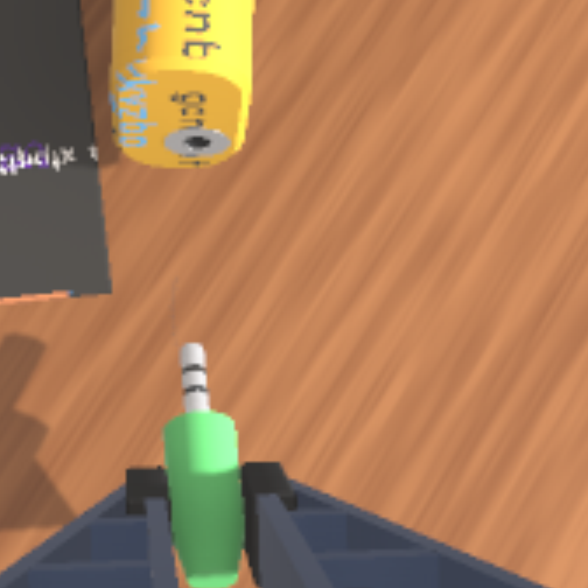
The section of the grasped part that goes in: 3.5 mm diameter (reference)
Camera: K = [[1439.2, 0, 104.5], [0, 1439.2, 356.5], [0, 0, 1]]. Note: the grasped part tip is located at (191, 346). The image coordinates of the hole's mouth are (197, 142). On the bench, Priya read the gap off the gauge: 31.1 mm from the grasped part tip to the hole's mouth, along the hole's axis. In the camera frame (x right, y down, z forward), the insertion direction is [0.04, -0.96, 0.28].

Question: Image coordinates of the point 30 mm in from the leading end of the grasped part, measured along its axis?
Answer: (208, 531)
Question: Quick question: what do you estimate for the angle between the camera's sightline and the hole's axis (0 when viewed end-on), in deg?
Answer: 65.3°
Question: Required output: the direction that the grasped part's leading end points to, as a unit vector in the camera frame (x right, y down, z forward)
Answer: [-0.04, -0.84, 0.54]
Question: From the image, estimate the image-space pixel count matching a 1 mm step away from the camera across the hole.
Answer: 2.8
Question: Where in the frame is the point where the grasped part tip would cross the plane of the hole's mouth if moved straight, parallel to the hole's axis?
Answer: (196, 152)
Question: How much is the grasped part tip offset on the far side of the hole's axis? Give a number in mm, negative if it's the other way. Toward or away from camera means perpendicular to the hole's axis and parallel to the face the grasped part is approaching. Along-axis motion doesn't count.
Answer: 3.5
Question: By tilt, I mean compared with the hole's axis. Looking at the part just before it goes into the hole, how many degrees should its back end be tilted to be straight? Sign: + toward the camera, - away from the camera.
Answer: -16.6°
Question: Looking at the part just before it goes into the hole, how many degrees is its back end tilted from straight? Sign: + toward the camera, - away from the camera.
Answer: +16.6°
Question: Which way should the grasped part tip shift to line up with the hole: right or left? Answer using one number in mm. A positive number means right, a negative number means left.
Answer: 0.1
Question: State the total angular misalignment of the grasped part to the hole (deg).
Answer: 17.5°
